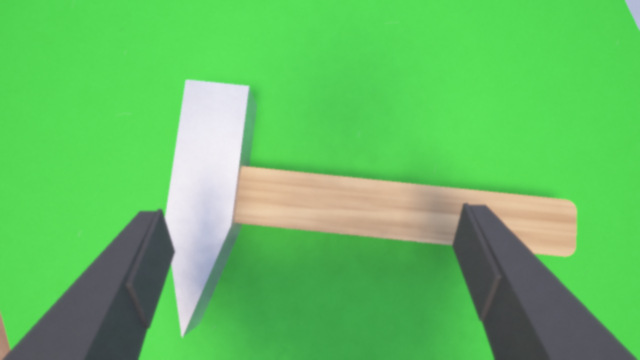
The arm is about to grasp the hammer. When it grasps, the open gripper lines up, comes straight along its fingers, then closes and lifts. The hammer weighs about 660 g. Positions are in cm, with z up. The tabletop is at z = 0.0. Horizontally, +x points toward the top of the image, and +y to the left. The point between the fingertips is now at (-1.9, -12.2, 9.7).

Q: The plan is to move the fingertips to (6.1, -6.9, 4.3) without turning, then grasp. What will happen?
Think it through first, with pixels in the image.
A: Open fingertips: (98, 46) and (289, 44)
Their height above the table: 4.3 cm
Way in: clear.
Between the pads: nothing. They close 1.1 cm to the side of it.
Answer: The fingers miss it, and close on air.
